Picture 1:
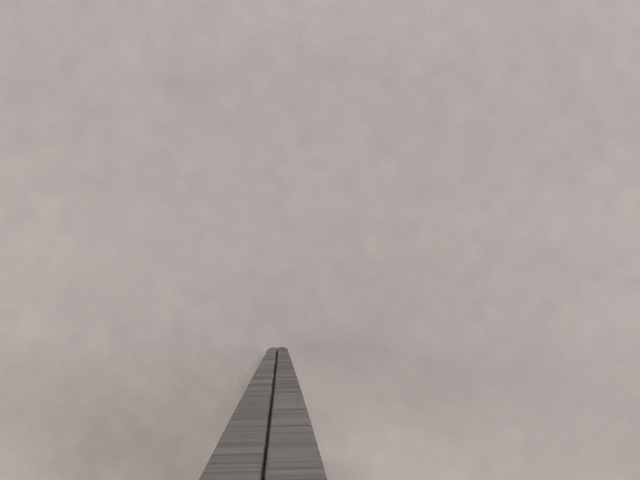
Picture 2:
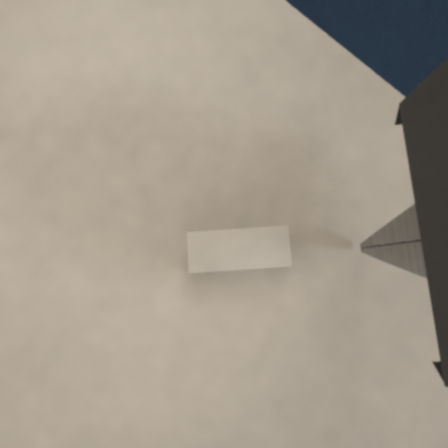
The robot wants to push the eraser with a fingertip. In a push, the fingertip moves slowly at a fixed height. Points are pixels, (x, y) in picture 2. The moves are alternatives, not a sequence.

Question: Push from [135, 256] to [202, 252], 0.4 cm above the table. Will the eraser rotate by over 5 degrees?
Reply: No

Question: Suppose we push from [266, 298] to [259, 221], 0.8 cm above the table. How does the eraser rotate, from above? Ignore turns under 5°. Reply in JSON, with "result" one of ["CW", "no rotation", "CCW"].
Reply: {"result": "CCW"}

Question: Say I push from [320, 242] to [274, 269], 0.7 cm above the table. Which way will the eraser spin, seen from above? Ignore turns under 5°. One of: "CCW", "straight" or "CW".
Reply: CW

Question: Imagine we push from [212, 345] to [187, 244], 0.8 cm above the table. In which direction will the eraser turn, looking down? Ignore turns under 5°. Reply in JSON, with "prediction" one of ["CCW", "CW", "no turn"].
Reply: {"prediction": "CW"}

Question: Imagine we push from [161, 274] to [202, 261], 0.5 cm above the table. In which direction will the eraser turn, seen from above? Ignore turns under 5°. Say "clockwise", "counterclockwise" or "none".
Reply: none

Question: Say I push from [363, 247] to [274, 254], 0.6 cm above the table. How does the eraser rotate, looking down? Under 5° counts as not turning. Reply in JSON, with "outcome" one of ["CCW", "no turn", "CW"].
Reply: {"outcome": "no turn"}

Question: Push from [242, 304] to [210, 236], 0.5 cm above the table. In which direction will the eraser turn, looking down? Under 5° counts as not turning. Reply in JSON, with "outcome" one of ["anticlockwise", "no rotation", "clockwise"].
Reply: {"outcome": "clockwise"}

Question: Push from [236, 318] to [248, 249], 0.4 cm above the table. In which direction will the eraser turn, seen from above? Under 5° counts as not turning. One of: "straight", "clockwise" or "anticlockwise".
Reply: anticlockwise

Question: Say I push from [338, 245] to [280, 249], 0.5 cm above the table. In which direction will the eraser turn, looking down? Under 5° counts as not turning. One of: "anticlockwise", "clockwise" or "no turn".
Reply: no turn

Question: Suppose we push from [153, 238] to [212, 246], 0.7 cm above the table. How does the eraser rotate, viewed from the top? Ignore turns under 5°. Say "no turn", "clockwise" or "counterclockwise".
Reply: no turn

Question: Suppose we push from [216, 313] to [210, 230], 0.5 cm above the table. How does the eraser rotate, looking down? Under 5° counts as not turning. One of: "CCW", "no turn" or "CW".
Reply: CW

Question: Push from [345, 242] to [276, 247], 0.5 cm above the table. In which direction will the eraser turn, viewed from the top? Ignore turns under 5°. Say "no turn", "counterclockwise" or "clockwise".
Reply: no turn

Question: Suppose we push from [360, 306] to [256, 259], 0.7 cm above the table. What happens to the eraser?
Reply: It slides, and turns counterclockwise by about 15° (seen from above).

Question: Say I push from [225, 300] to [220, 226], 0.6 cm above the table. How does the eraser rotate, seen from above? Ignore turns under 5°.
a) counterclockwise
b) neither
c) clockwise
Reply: c

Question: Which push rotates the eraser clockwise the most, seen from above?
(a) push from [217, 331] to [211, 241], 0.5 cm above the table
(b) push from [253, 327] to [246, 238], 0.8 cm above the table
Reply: (a)
